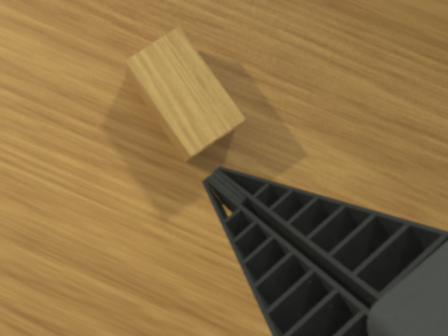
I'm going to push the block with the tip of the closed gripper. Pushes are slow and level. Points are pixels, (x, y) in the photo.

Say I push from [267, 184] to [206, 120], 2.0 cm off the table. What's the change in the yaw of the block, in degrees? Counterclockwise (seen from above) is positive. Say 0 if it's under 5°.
0
